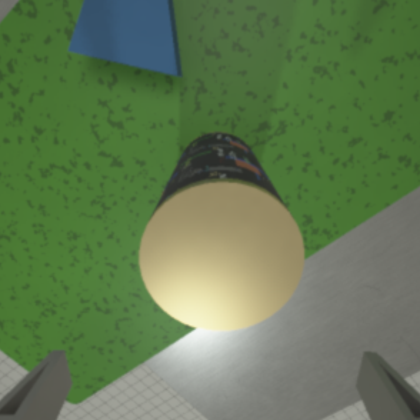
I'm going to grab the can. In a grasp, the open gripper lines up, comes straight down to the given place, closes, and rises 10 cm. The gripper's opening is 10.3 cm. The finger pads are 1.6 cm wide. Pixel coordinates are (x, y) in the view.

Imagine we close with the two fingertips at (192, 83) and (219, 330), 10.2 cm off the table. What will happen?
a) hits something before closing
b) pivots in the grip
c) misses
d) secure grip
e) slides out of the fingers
d
